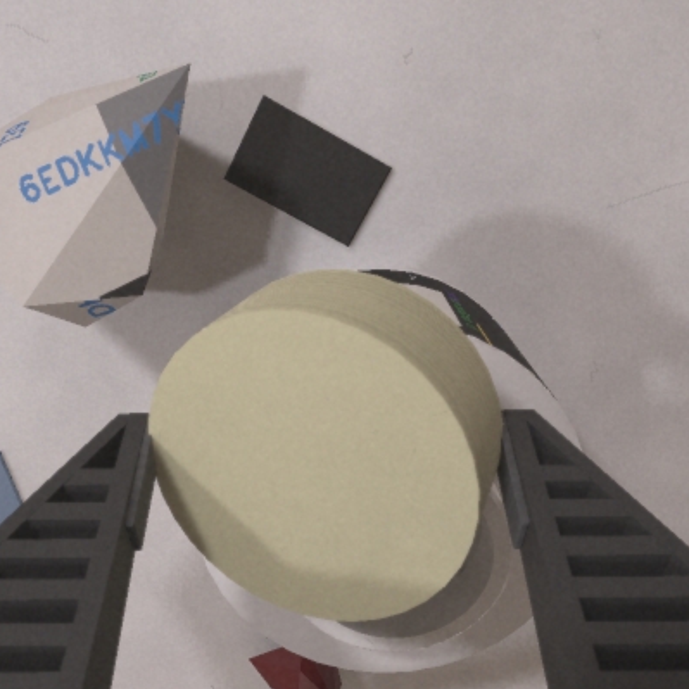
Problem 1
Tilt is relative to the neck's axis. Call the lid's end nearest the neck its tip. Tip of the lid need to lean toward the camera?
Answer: No
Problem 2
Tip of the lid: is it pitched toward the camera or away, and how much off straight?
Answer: Toward, 2°
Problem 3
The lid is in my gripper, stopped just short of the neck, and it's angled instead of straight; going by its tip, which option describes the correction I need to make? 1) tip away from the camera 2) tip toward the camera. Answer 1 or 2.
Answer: 1
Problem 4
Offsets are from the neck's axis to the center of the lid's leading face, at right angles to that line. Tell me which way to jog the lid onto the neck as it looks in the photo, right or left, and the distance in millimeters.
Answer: Right, 5.7 millimeters
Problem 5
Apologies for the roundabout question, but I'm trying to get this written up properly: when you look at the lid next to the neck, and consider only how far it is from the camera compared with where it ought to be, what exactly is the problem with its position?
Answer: It's too close to the camera
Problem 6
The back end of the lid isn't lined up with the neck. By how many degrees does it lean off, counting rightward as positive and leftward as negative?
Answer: -21°
